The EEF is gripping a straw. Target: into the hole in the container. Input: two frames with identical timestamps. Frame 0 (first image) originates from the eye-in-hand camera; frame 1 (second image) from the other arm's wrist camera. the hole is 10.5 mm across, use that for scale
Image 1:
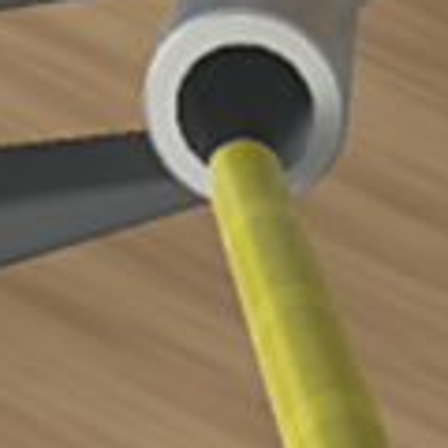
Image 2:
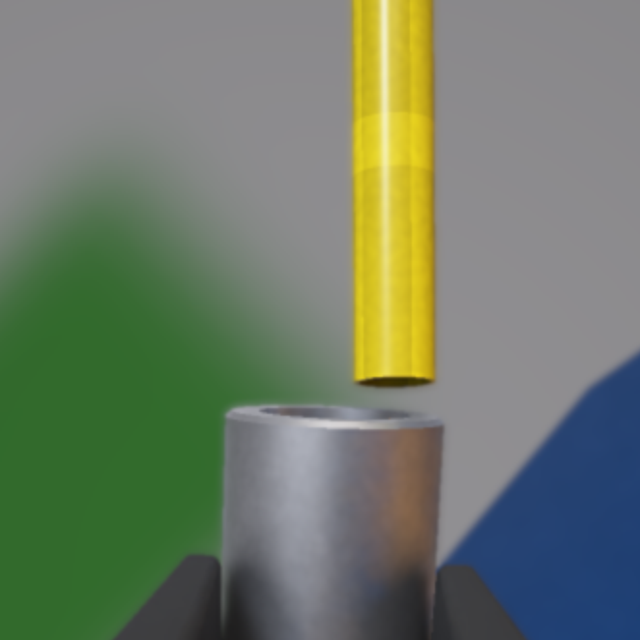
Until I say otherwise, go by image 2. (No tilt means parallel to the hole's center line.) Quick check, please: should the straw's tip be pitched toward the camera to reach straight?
No
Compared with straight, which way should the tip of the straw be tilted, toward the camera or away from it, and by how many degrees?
Away from the camera, 11°
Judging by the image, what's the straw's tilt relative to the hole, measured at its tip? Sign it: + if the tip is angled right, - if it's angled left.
3°
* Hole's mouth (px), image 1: (245, 113)
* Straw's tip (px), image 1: (244, 178)
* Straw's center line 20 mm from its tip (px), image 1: (275, 268)
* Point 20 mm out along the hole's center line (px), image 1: (222, 222)
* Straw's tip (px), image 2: (394, 382)
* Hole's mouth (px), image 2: (334, 412)
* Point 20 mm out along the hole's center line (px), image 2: (347, 106)
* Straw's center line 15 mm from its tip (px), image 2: (393, 160)
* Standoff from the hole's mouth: 2 mm
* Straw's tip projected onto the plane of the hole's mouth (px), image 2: (393, 416)
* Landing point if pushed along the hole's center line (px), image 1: (247, 166)
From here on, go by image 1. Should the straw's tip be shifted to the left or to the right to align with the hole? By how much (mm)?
1 mm left
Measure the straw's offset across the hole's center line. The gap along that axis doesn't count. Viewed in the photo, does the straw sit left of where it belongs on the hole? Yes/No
No
